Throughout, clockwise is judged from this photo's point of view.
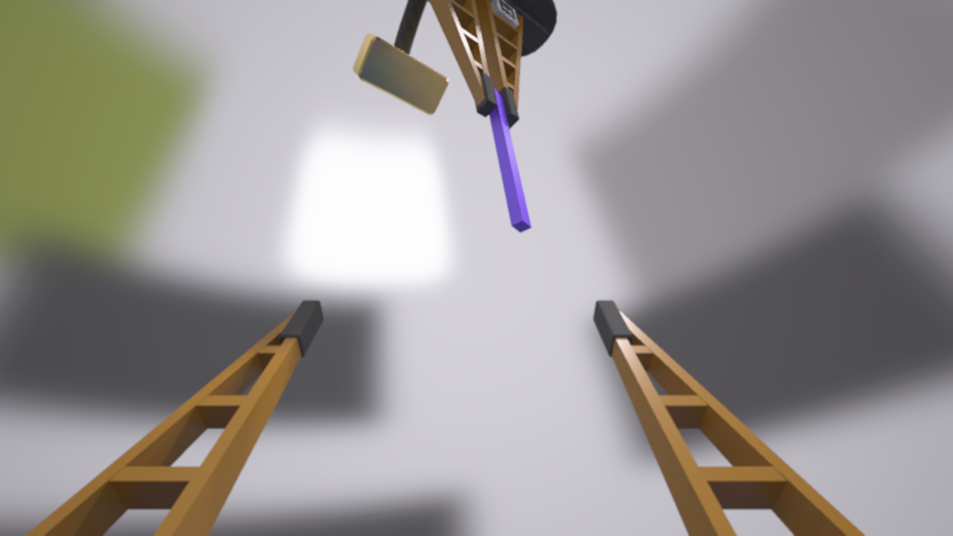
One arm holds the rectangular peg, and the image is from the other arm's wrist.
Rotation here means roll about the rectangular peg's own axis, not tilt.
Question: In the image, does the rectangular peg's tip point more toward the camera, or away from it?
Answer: Toward
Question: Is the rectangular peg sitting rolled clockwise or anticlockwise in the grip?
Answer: Clockwise
